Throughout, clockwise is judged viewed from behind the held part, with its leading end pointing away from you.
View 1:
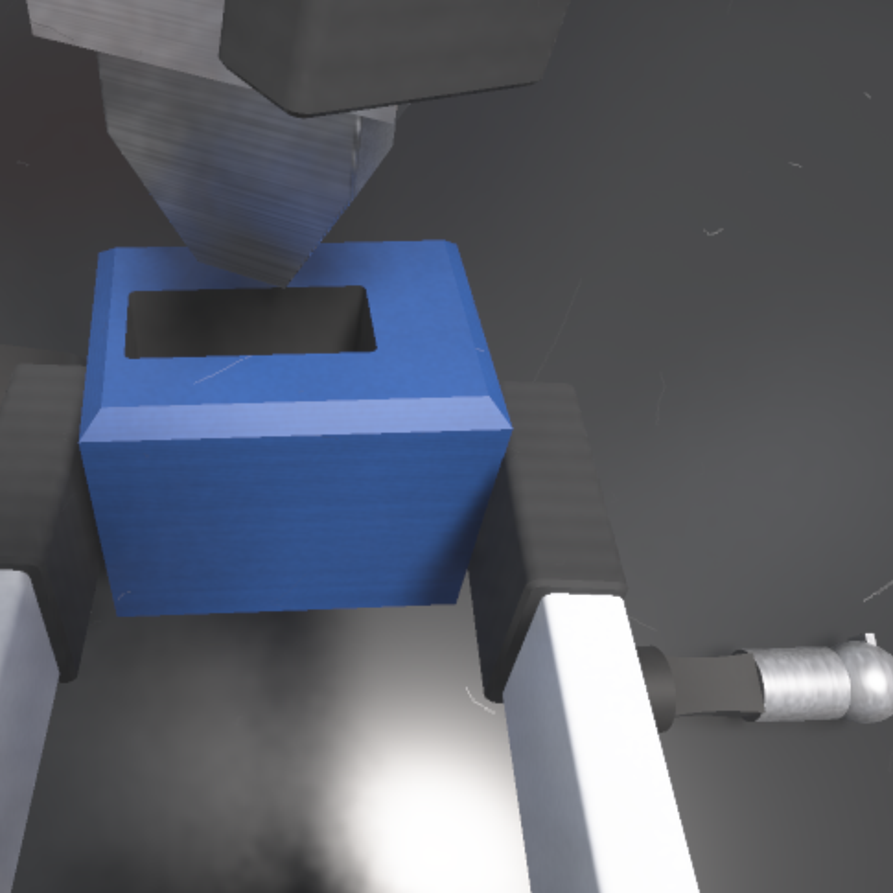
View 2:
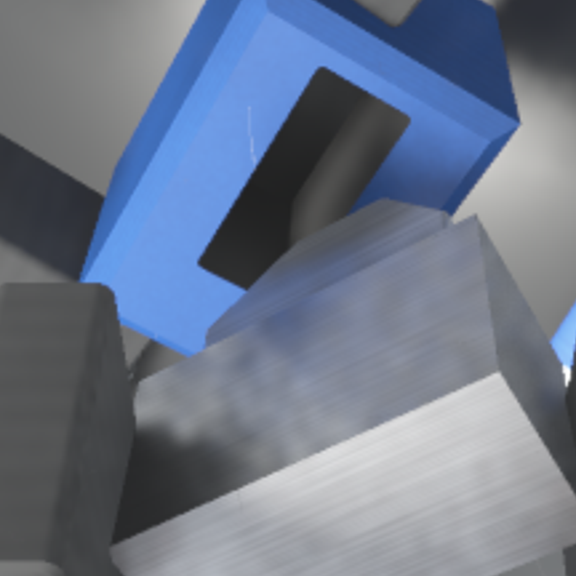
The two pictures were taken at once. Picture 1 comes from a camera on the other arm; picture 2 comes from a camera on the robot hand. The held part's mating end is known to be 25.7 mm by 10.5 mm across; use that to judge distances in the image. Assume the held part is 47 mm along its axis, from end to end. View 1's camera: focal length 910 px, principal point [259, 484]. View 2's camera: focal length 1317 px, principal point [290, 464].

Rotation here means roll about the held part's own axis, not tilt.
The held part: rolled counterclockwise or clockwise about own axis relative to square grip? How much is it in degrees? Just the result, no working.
Counterclockwise, 30°
